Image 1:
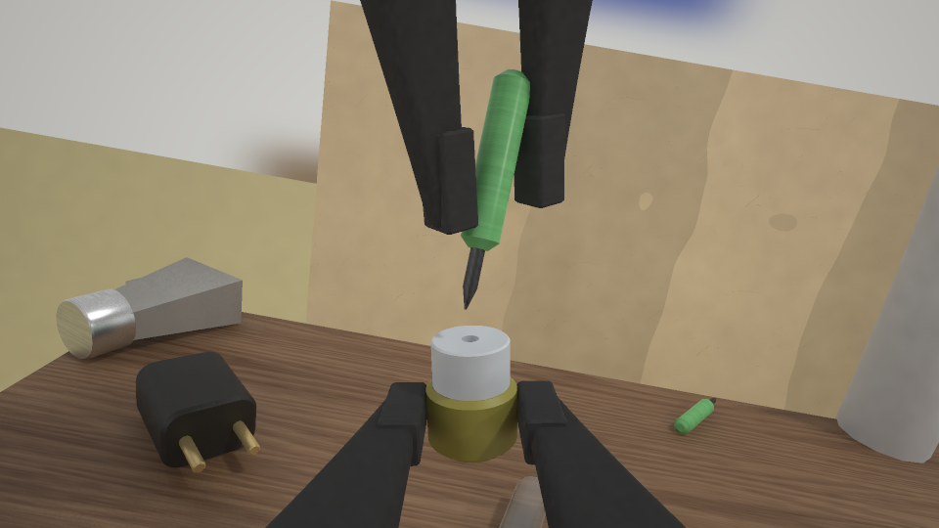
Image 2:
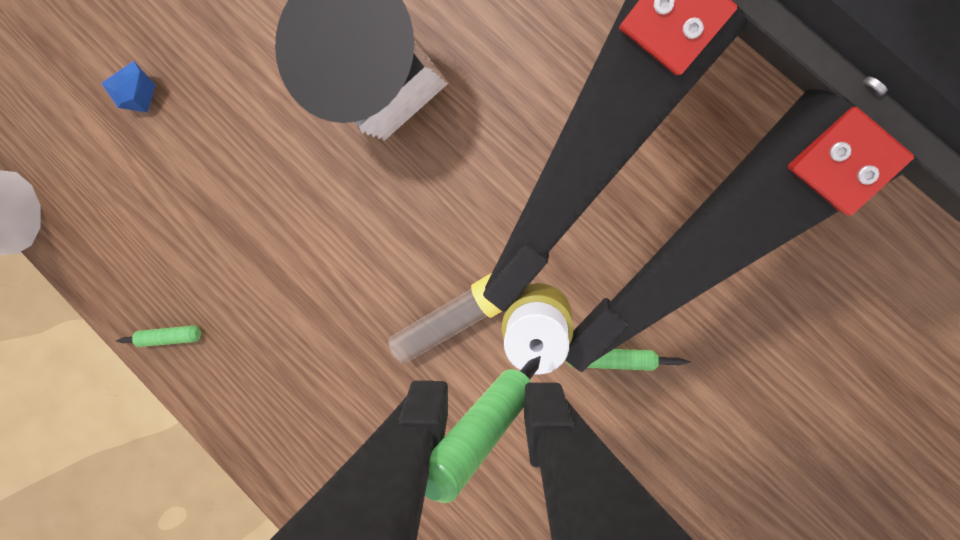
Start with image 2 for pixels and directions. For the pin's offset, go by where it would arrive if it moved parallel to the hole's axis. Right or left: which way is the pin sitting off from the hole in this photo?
right

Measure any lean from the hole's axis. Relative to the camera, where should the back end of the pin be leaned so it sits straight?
Toward the camera

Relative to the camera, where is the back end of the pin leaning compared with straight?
Away from the camera

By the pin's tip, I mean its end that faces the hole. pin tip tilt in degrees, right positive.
20.3

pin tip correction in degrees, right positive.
-20.3

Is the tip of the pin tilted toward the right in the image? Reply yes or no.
yes
